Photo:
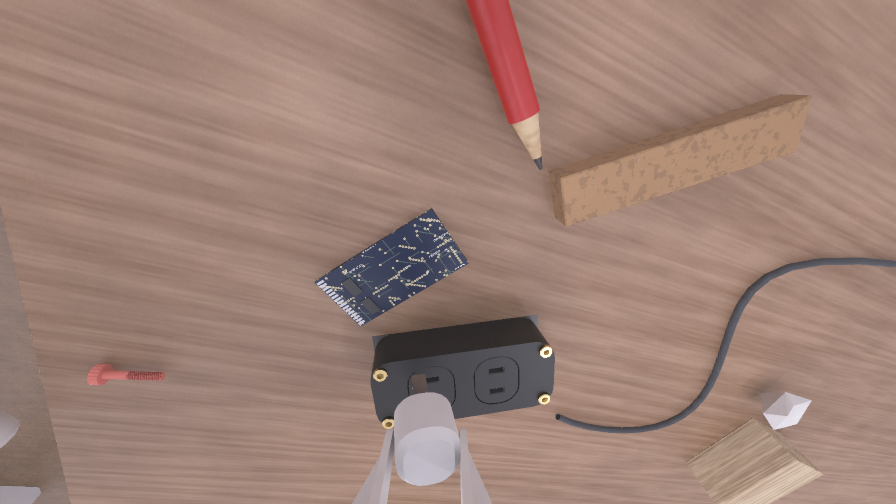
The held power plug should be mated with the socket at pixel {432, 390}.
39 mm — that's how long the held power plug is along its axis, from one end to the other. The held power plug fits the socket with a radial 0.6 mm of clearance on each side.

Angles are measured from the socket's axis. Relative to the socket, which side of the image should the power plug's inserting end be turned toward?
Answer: Right
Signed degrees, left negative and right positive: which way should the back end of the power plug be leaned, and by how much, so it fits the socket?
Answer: -3.7°
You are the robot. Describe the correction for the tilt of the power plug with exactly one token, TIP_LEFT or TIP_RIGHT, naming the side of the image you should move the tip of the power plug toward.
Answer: TIP_RIGHT
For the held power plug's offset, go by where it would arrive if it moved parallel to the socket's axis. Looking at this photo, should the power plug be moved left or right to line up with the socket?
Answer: It should be moved right.
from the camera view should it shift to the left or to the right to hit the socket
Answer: to the right
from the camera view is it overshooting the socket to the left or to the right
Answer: to the left
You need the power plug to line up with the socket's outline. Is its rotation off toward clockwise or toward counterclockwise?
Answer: It's off toward clockwise.
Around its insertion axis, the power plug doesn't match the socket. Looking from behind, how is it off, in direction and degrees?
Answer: Clockwise by 4.0°
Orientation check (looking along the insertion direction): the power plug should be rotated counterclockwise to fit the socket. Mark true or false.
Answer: True
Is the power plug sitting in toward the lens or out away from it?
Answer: in
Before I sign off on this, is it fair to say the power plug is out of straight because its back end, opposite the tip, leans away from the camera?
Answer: No
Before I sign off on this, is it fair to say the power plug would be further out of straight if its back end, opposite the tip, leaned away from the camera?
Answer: No
